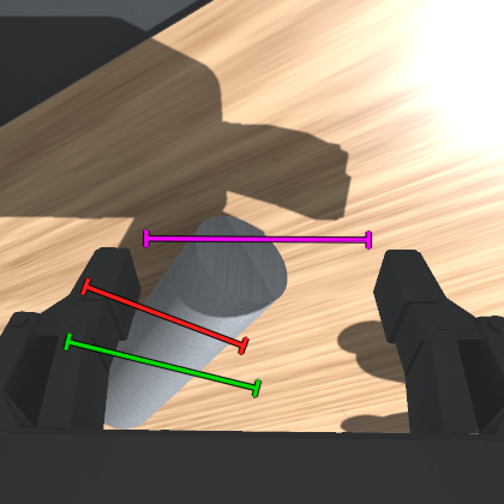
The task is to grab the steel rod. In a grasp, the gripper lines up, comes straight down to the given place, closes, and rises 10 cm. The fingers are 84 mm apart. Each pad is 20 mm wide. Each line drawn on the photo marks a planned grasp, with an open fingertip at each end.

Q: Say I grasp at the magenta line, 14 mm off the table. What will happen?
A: It slips out as the fingers close.
